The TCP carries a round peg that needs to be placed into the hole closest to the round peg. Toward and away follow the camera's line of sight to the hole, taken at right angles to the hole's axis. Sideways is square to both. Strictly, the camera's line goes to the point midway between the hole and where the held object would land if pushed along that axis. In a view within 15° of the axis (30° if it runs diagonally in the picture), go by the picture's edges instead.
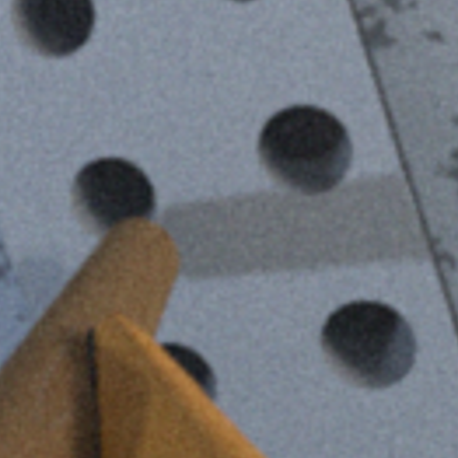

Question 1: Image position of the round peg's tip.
(138, 259)
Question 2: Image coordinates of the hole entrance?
(112, 199)
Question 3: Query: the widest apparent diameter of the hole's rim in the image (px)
89 px
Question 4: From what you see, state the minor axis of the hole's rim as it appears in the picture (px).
83 px
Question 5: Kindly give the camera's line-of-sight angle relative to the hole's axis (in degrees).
19.6°
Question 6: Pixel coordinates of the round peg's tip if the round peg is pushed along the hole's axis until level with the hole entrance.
(147, 237)
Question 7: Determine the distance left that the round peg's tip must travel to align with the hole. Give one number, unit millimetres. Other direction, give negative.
+8.2
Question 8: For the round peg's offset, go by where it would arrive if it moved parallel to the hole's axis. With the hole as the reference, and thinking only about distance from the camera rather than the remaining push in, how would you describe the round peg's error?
Further from the camera than the target
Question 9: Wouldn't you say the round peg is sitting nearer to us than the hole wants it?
No
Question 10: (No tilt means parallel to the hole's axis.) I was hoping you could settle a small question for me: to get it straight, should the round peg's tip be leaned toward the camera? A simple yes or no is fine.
Yes
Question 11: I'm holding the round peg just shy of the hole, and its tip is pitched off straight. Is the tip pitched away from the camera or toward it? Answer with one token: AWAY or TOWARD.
AWAY
